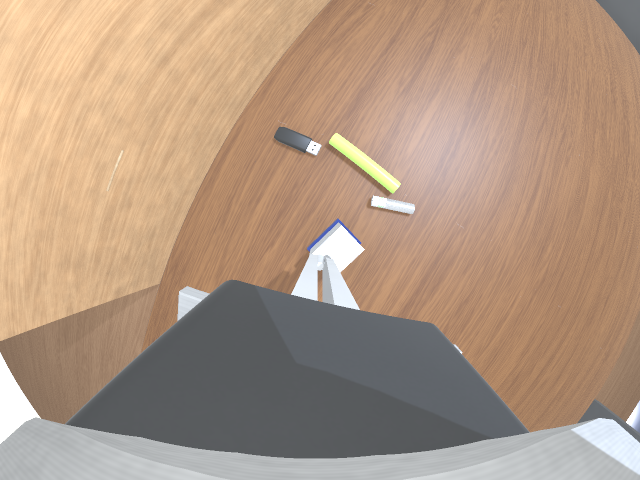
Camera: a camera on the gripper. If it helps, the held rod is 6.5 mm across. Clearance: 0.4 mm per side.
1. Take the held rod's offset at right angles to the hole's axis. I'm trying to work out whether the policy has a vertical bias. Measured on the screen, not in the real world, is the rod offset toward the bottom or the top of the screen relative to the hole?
Top
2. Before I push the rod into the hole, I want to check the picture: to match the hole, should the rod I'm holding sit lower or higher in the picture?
lower
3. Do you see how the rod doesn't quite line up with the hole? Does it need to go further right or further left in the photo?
It needs to go further right.
